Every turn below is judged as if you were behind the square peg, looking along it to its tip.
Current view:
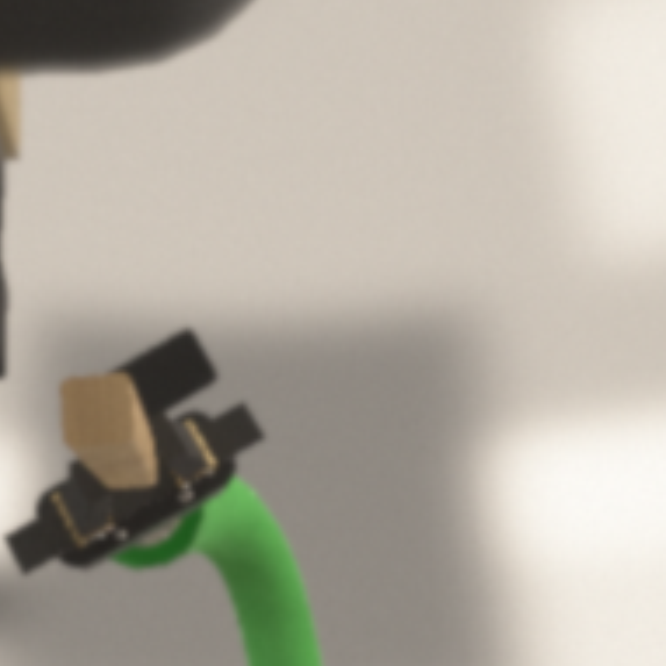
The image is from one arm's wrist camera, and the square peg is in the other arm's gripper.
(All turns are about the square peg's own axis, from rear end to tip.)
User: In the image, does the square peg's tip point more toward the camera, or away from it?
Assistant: Toward
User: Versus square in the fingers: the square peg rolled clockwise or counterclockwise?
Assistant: Counterclockwise
